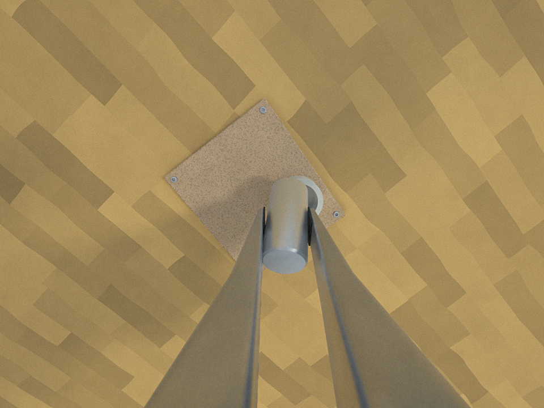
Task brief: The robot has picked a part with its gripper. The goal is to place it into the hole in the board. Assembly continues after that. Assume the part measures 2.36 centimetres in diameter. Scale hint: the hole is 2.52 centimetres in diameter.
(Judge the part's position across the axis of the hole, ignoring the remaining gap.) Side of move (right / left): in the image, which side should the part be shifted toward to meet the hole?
Right
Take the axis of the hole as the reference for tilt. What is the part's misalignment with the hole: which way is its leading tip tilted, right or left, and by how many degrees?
Right, 6.5 degrees
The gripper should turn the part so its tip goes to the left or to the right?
So the tip goes to the left.
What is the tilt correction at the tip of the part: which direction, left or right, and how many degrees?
Left, 6.5°
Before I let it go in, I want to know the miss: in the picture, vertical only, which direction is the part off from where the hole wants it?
Up
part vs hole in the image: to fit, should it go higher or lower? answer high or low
low
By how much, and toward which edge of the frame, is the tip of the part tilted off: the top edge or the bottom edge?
29.5° toward the top edge
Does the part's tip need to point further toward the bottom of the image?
Yes
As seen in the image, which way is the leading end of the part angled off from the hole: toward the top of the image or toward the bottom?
top
